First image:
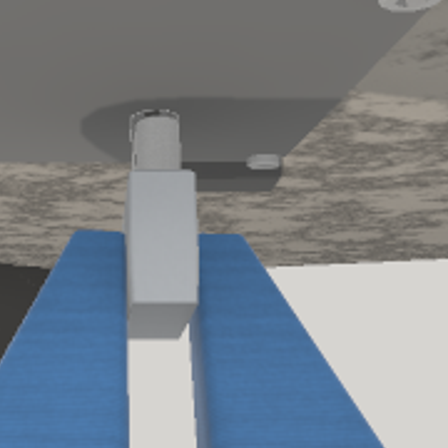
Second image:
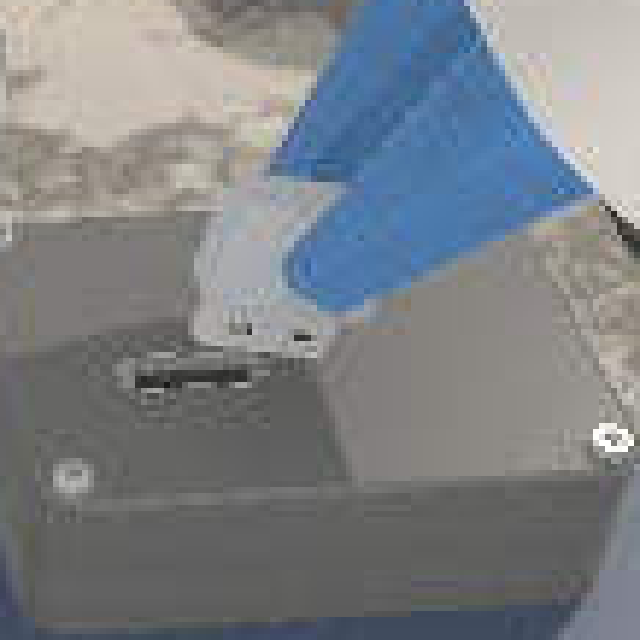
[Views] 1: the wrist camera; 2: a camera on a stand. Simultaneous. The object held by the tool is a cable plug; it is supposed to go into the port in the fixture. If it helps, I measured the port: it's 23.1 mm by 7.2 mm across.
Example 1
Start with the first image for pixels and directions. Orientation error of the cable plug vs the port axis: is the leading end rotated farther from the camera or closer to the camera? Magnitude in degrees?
12 degrees farther
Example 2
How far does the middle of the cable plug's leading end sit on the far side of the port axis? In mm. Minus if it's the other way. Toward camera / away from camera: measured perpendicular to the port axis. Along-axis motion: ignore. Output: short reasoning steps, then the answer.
The first image: leading end at (153, 146), port at (152, 128)
The second image: leading end at (256, 340), port at (194, 370)
Let g be the gap along the axis, d the offset away from the first image's camera, and s the offset to the right in the first image
s ≈ 0.1 mm
In the first image it looks 2.9 mm out along the axis: 0.97 g + 0.24 d = 2.9
In the second image it looks 8.7 mm across the axis (right is positive): -0.92 d + 0.4 s = 8.7
Solving: g = 5.3 mm, d = -9.4 mm
So: -9.4
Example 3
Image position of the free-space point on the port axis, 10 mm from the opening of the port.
(153, 185)
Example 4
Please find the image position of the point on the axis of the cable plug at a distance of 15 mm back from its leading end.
(155, 234)
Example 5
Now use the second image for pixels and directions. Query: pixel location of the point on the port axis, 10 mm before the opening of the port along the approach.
(202, 322)
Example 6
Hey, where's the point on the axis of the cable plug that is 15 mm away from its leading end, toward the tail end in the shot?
(291, 268)
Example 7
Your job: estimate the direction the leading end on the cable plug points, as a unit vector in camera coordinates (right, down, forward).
[-0.20, 0.74, 0.64]
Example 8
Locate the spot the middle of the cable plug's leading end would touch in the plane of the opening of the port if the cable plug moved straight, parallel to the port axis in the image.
(251, 365)
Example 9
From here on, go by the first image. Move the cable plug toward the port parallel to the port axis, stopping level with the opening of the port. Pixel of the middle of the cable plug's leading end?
(153, 114)
